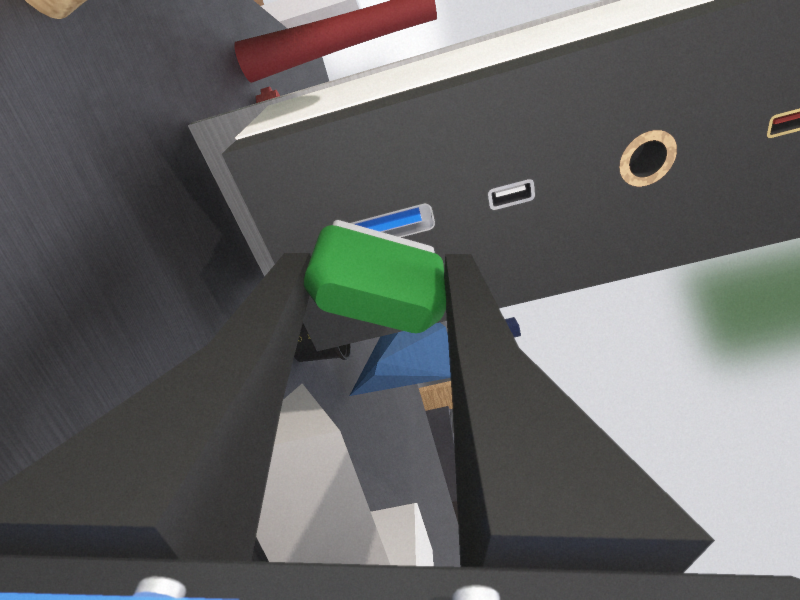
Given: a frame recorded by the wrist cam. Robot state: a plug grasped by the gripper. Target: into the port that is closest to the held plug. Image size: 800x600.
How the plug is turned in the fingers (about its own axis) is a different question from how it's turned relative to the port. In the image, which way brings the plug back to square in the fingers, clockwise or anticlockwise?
anticlockwise
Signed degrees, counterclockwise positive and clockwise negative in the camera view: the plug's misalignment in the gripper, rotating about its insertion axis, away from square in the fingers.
-18°
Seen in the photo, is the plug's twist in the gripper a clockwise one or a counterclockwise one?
It's a clockwise twist.
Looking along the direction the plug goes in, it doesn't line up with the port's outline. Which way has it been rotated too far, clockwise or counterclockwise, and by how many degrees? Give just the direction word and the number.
clockwise 31
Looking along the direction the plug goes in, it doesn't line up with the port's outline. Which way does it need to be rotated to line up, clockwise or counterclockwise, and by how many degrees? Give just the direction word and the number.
counterclockwise 31
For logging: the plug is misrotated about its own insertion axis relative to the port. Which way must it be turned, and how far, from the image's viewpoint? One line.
counterclockwise 31 degrees
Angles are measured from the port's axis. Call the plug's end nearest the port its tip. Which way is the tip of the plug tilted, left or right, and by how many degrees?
Right, 4 degrees
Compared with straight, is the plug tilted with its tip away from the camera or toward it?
It's tilted with its tip toward the camera.
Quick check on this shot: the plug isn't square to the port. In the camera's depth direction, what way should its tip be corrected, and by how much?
Away from the camera, 3°
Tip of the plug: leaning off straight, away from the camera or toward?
Toward
